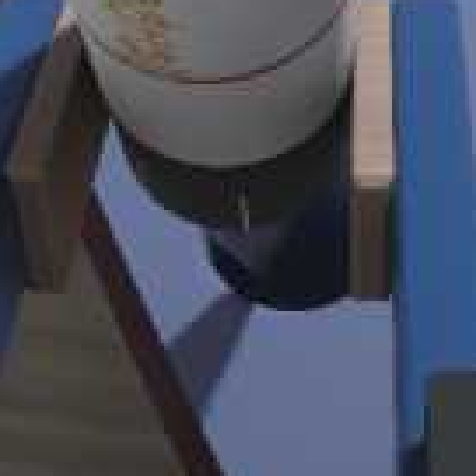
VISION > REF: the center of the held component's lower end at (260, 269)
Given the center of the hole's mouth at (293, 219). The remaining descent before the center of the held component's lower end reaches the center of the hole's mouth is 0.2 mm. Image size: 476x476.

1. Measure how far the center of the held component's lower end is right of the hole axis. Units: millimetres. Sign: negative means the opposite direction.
-4
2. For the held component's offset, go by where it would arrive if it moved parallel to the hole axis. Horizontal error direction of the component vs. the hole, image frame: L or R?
L
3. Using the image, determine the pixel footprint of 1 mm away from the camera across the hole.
9.4
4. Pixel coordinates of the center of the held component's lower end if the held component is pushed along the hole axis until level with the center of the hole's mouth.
(260, 269)
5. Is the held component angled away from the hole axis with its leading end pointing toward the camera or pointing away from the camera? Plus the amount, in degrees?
0.0°
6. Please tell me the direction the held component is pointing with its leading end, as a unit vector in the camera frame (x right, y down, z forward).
[-0.01, 0.53, 0.85]
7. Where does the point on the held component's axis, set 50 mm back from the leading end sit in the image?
(223, 39)
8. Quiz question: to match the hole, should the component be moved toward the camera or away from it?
Away from it
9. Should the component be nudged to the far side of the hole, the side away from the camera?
Yes
